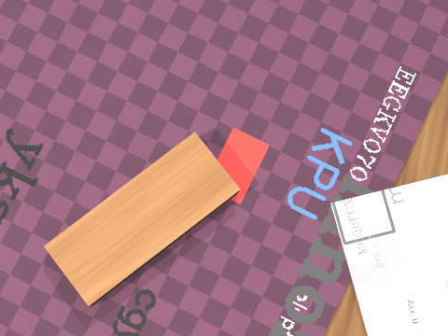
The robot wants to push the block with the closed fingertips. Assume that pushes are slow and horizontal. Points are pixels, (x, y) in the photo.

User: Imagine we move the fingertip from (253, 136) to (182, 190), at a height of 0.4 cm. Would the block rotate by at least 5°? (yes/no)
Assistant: no
